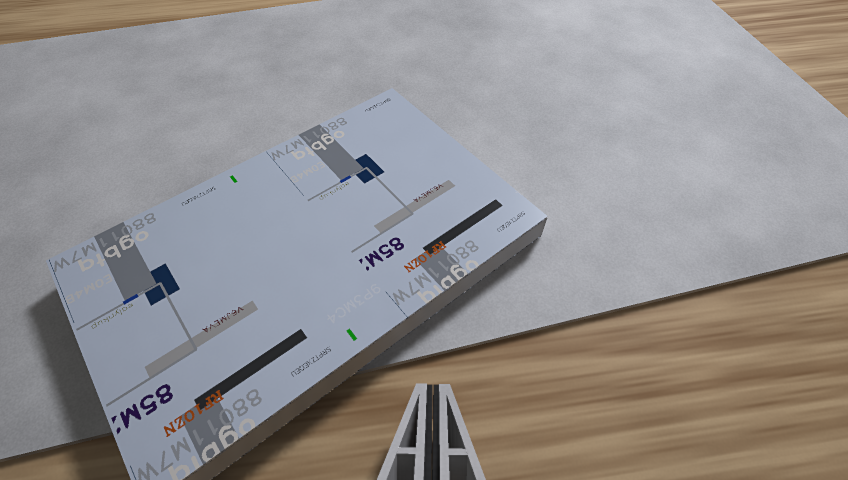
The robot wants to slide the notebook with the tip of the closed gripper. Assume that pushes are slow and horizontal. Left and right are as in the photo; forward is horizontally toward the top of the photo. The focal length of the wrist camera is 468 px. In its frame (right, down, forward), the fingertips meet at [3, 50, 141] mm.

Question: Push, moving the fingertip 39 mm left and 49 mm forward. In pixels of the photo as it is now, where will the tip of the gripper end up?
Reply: [324, 268]

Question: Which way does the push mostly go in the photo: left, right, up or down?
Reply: up

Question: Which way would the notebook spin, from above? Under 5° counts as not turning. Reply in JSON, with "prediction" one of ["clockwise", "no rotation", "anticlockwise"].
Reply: {"prediction": "no rotation"}

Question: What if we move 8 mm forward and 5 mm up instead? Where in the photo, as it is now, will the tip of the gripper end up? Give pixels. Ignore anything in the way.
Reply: [432, 376]

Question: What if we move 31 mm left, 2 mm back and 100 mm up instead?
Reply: [187, 196]

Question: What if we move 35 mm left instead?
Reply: [317, 406]

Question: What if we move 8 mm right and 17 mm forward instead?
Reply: [458, 352]
